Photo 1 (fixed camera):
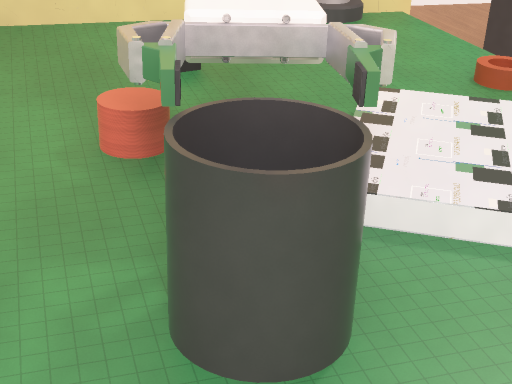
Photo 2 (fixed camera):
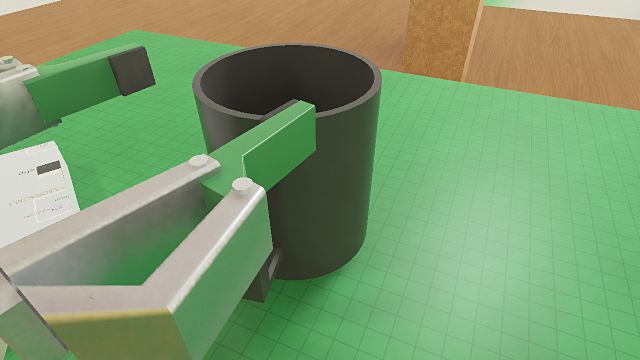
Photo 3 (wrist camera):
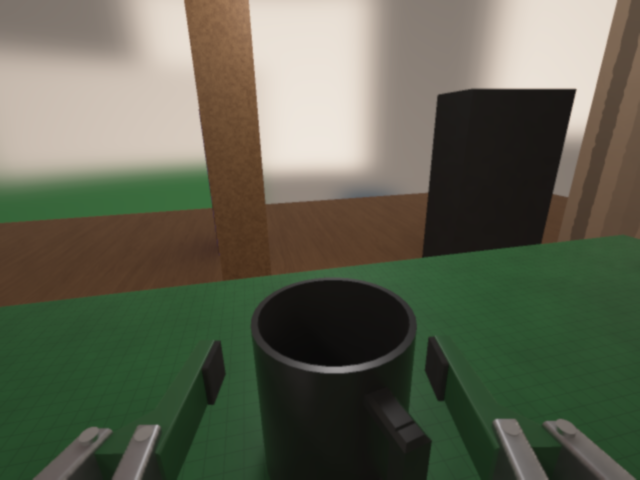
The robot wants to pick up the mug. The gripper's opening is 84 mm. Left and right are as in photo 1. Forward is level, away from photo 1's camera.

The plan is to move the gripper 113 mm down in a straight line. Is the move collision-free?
No
